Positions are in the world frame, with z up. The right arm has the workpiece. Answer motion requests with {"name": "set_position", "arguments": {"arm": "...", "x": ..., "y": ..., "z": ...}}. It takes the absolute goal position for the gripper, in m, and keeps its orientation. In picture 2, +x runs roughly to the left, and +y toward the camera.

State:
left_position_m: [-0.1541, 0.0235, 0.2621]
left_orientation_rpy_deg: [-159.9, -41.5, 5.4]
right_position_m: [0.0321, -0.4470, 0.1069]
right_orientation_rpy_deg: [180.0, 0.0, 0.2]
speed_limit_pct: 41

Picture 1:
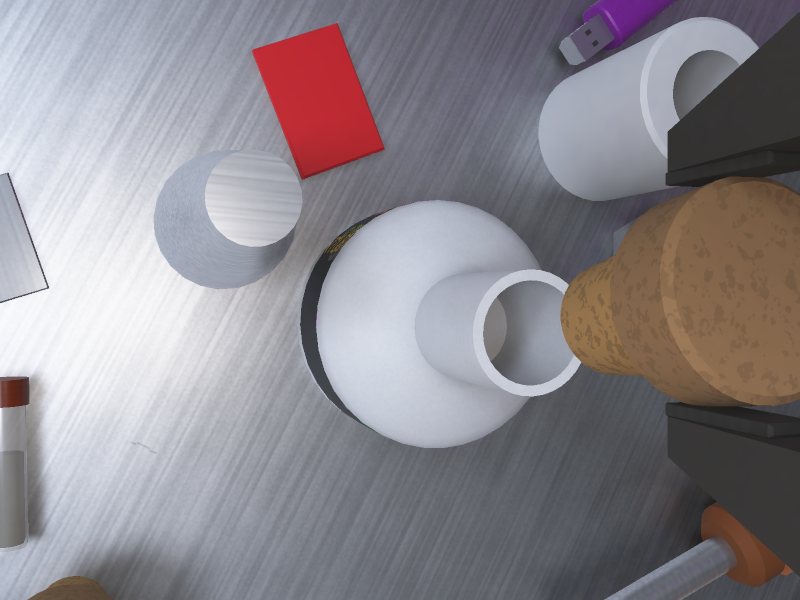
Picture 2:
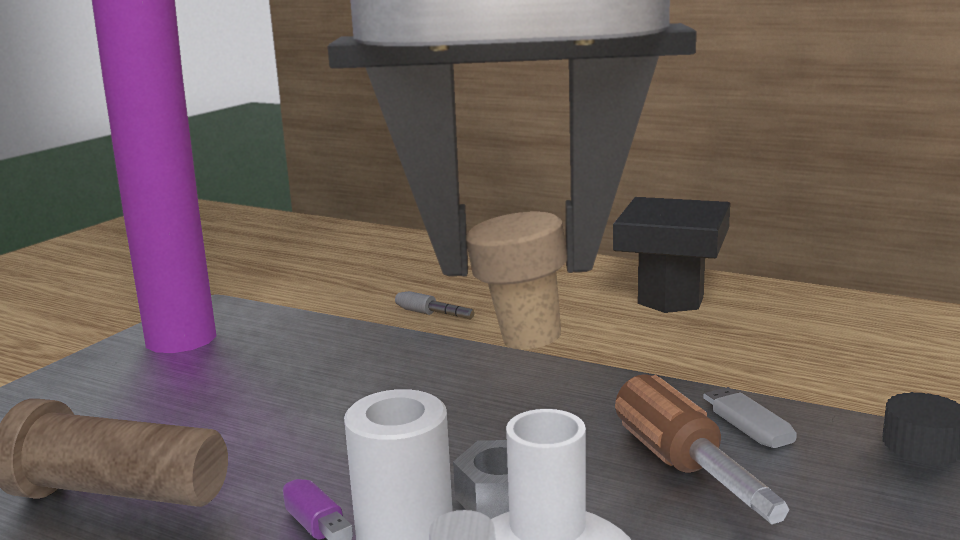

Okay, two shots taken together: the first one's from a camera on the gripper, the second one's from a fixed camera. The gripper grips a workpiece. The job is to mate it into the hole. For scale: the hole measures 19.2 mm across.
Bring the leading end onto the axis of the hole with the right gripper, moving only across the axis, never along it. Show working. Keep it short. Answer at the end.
Now at [0.0321, -0.4470, 0.1069]
Move by [-0.0034, -0.0019, 0.0000]
x: 0.0321 - 0.0034 = 0.0287
y: -0.4470 - 0.0019 = -0.4489
z: 0.1069 + 0.0000 = 0.1069
Final answer: {"name": "set_position", "arguments": {"arm": "right", "x": 0.0287, "y": -0.4489, "z": 0.1069}}
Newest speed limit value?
41%
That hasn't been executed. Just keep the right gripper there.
{"name": "set_position", "arguments": {"arm": "right", "x": 0.0321, "y": -0.4470, "z": 0.1069}}
